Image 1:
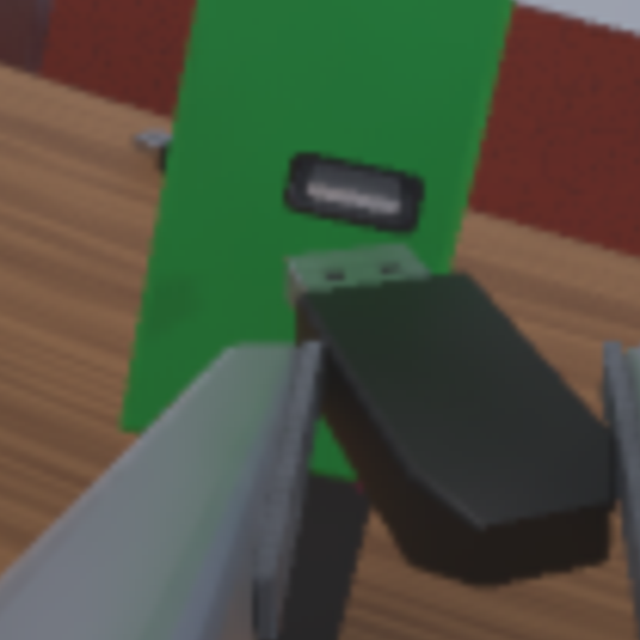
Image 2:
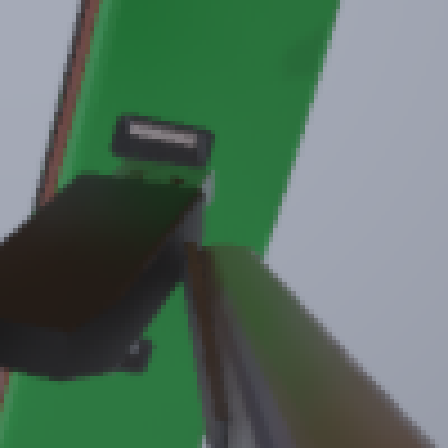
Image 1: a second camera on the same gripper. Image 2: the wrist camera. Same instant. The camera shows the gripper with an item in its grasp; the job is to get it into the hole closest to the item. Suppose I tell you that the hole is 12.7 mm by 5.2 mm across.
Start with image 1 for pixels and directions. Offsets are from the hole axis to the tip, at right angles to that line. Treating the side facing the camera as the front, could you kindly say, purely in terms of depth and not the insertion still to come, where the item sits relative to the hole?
Behind it
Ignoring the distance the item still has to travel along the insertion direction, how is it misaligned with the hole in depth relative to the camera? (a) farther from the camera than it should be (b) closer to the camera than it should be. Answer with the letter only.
a
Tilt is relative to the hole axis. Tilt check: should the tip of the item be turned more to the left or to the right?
right
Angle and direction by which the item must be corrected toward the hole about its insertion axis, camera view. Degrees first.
12° clockwise
